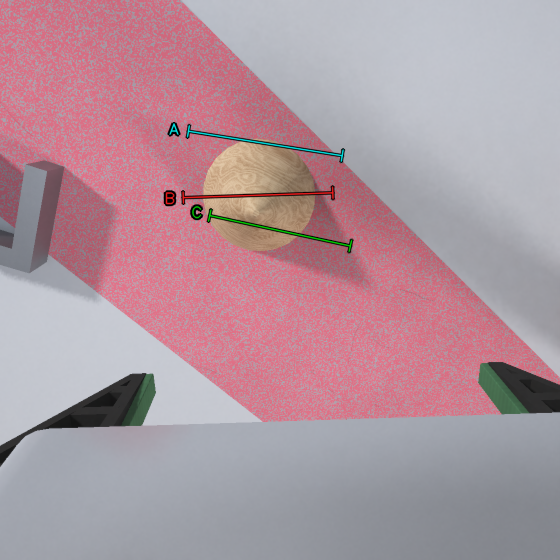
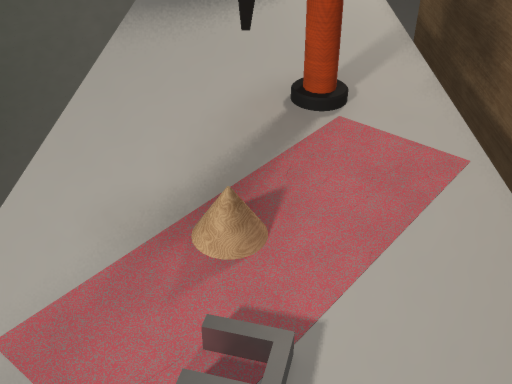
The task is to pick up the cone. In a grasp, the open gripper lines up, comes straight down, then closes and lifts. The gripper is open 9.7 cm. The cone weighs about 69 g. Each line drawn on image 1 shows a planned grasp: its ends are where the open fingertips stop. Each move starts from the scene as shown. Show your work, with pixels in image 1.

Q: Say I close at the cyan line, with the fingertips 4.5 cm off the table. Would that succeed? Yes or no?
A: Open fingertips: [188, 131] and [342, 155]
Way in: clear.
Between the pads: nothing. They close 2.6 cm to the side of it.
Answer: No

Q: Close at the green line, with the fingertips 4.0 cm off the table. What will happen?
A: Open fingertips: [209, 215] and [350, 245]
Way in: clear.
The fingers overlap it by 1.0 cm from their tips.
They only catch its edge, so the first finger pushes it aside.
Answer: A finger catches its edge, and pushes it aside.
